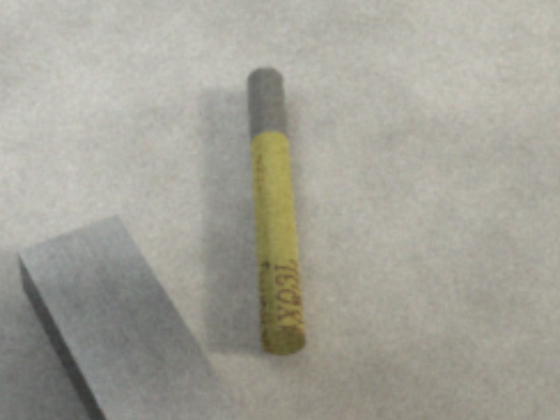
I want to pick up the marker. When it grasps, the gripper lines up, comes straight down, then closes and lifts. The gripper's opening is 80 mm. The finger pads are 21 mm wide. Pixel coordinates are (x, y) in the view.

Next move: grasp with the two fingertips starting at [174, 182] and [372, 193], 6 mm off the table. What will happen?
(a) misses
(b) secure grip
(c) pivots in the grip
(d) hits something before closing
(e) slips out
b
